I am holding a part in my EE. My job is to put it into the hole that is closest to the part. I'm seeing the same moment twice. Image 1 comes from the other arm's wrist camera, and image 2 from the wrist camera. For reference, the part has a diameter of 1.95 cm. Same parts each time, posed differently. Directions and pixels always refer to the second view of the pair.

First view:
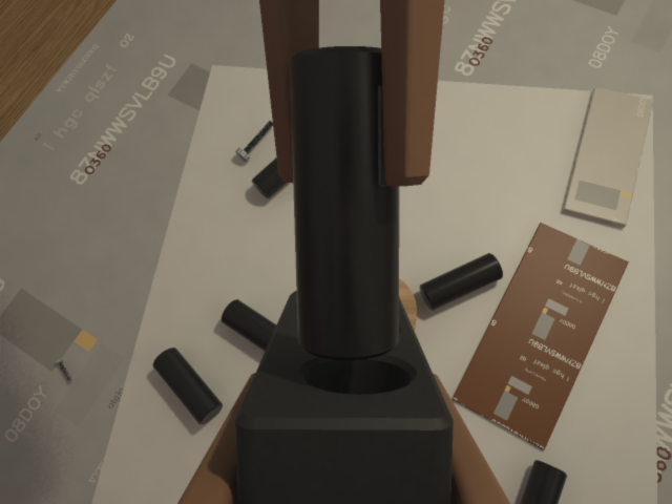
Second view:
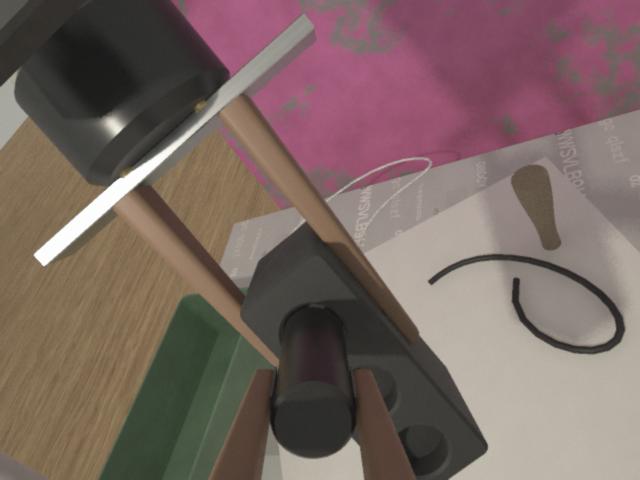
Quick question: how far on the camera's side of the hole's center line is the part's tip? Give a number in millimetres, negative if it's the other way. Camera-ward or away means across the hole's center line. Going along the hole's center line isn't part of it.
2.7
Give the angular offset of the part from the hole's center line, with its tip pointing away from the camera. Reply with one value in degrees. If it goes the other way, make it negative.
2
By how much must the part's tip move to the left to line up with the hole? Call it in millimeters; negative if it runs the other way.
0.2
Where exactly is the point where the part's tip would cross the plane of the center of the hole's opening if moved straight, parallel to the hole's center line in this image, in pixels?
(313, 327)

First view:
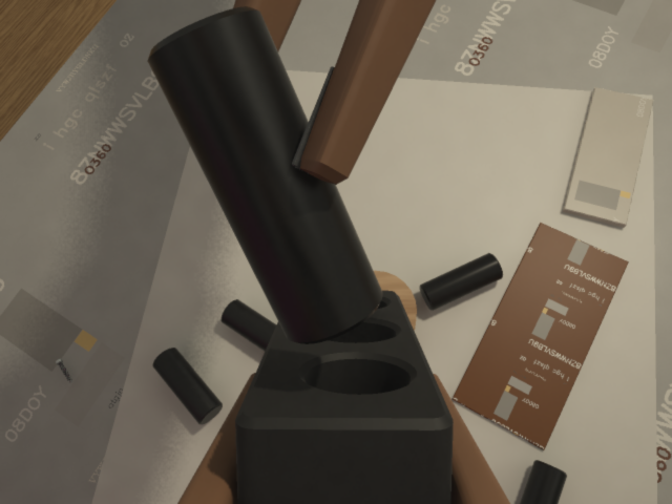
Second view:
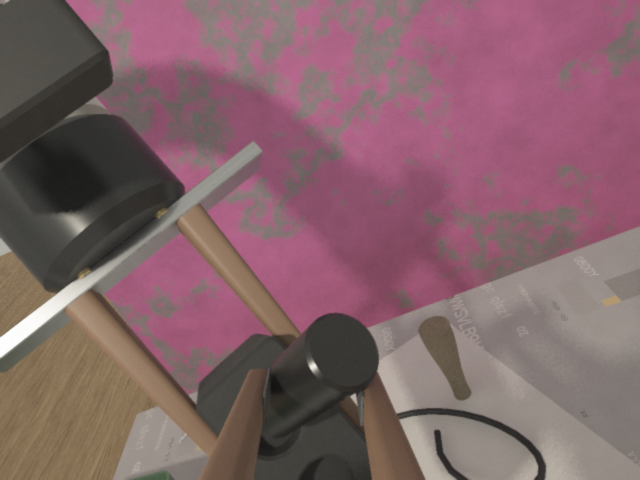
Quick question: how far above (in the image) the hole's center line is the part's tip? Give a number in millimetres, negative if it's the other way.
7.6
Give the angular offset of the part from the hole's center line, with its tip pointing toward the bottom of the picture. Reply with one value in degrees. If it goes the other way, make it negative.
22
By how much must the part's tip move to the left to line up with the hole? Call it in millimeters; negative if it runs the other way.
-1.2
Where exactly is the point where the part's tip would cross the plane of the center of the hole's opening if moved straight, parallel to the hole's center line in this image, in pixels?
(268, 400)
